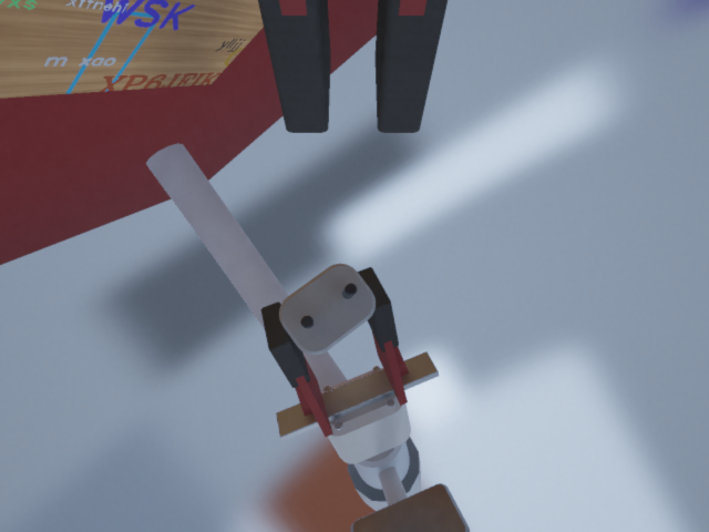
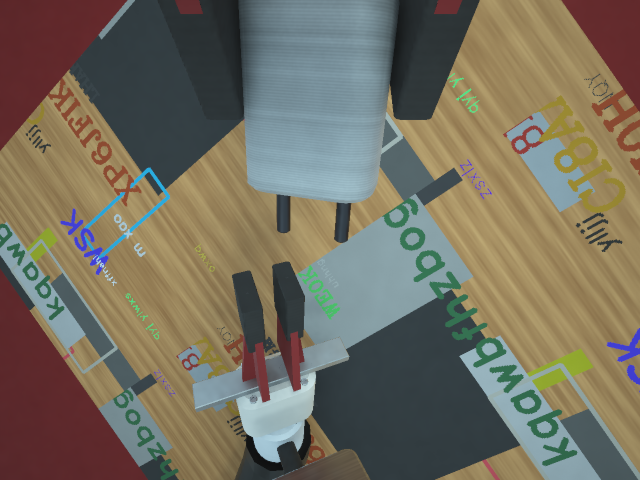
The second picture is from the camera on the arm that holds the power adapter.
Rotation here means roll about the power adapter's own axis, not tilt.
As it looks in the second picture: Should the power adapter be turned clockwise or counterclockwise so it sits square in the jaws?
counterclockwise
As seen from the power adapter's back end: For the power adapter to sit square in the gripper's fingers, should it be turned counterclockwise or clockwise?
counterclockwise
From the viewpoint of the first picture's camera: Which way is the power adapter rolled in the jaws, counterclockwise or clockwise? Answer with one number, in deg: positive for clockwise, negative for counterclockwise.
-16
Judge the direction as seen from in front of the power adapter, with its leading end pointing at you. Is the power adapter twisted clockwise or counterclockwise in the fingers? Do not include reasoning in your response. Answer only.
counterclockwise
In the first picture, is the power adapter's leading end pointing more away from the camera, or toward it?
toward
